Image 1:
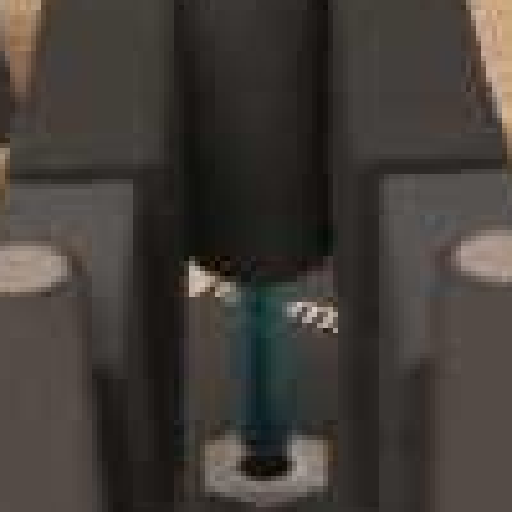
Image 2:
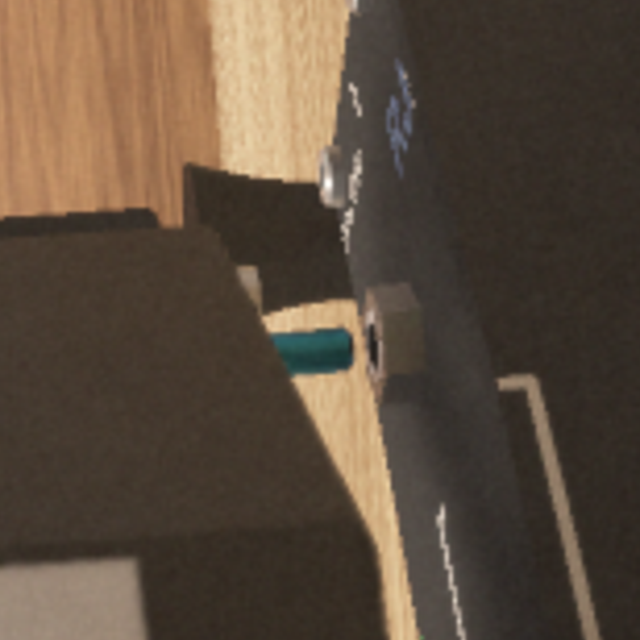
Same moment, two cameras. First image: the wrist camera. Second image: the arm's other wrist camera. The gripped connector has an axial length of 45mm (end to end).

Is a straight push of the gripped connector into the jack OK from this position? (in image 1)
Yes. It's lined up and straight, so guide it straight in.
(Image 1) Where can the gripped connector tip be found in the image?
(265, 446)
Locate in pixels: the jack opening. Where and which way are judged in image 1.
(265, 465)
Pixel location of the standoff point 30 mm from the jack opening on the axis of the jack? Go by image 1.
(256, 126)
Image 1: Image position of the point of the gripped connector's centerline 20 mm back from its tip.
(259, 225)
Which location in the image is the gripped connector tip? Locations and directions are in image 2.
(352, 348)
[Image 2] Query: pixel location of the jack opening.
(373, 346)
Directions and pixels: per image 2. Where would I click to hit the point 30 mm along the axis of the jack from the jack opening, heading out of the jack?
(28, 375)
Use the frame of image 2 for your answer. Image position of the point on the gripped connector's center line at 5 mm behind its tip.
(295, 354)
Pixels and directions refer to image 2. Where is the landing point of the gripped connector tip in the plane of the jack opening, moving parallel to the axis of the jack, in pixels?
(373, 346)
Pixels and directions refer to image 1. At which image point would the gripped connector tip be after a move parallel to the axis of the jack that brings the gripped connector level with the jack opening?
(266, 466)
